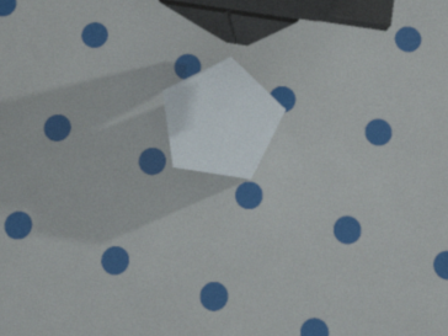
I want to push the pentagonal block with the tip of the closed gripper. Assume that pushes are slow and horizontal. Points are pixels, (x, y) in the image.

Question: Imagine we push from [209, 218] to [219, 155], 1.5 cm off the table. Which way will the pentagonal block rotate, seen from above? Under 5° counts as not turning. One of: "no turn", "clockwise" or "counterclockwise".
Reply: no turn
